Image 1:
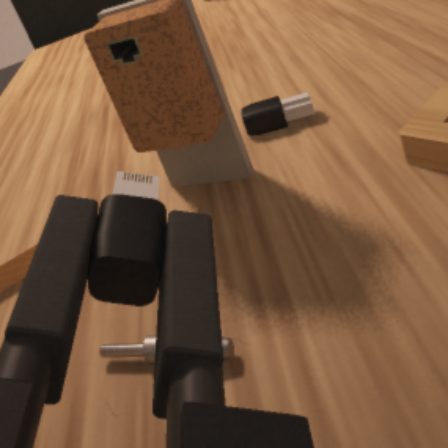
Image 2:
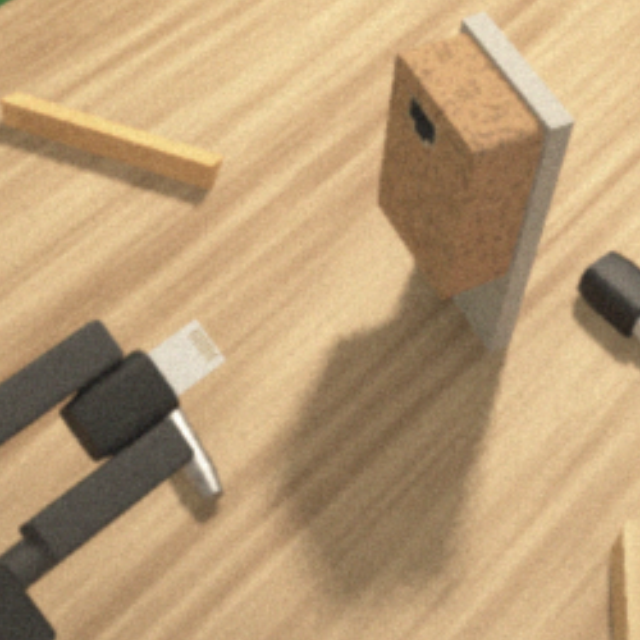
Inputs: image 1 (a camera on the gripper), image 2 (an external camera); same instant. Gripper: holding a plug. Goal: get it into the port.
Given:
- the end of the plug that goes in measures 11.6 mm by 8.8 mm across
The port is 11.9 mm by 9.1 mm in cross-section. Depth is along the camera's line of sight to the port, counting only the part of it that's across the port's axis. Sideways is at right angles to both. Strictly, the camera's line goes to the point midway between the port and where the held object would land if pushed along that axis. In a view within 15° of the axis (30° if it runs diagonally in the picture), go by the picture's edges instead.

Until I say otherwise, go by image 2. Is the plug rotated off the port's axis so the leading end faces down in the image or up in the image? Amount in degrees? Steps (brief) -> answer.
Leading end at (206, 342)
30 mm back along its center line: (102, 419)
If it were straight, that would be at (82, 388)
The difference has a component of 34.0 px down in the image
At about 4.53 px/mm, that's 34.0 / 4.53 = 7.5 mm
Its tail end leans asin(7.5 / 30) = 14° that way, so its leading end points up in the image
Final answer: up, 14°

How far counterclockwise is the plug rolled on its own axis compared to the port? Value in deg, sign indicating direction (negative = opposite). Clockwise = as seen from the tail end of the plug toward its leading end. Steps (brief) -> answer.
Across its leading end, its midline runs from (191, 321) to (221, 362)
Matched to the port, that would run from (190, 326) to (223, 358)
So it's rolled about 29° clockwise
Final answer: -29

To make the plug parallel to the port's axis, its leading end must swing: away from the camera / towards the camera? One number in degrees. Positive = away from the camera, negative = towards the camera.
-9

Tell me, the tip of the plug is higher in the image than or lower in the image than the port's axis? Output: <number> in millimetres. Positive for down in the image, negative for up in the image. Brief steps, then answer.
Leading end at (206, 342), port at (422, 121)
Gap along the axis ≈ 70.4 mm
Pushed straight in, it lands at (470, 243)
Its miss has a component of 131.3 px down in the image
Scale that way ≈ 4.07 px/mm
Offset = 131.3 / 4.07 = 32.3 mm
Final answer: 32.3

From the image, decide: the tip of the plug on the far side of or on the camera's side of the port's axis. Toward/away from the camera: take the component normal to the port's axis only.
camera's side

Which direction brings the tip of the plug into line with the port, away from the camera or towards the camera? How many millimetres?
away, 2.9 mm
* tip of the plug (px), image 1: (137, 183)
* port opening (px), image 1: (124, 49)
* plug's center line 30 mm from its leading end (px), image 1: (126, 261)
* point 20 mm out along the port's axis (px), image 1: (103, 71)
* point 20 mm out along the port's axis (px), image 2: (350, 145)
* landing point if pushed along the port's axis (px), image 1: (201, 71)

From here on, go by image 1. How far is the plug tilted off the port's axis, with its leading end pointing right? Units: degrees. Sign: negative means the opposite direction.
-11

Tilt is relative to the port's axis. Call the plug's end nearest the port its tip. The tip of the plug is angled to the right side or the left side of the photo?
It is angled to the left side.
